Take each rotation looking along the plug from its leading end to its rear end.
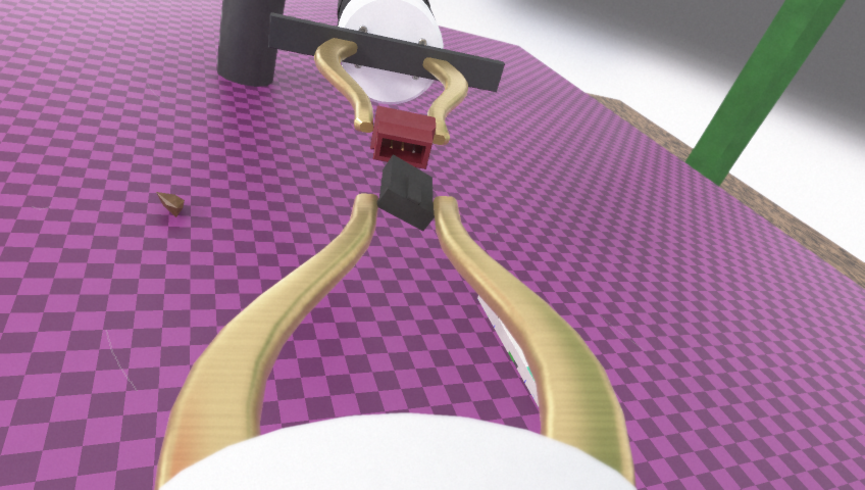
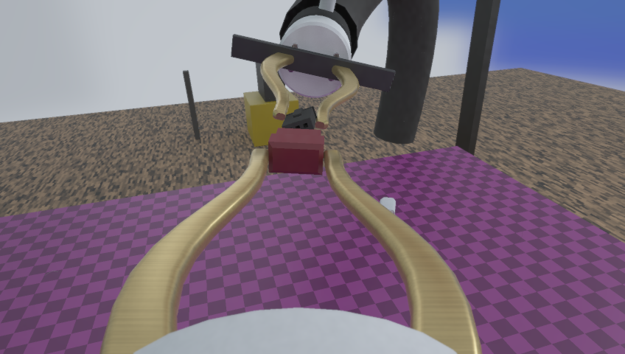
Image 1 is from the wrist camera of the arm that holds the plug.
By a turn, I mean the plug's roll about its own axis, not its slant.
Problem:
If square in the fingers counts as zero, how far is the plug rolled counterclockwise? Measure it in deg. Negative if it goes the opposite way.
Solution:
31

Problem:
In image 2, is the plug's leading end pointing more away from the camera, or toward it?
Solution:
toward
